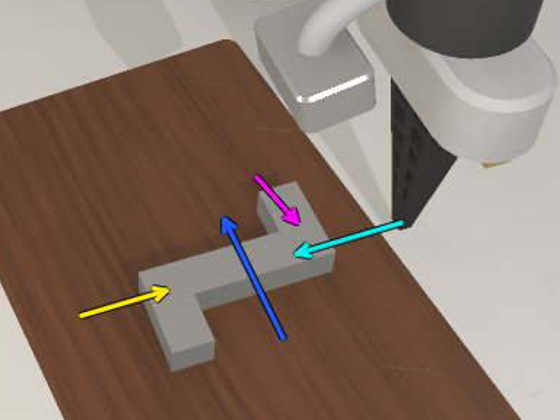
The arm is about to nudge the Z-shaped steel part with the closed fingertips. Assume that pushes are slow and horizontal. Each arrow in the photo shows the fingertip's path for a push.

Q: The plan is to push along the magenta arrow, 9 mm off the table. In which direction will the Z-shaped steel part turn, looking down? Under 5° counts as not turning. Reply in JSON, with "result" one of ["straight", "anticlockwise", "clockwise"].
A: {"result": "clockwise"}
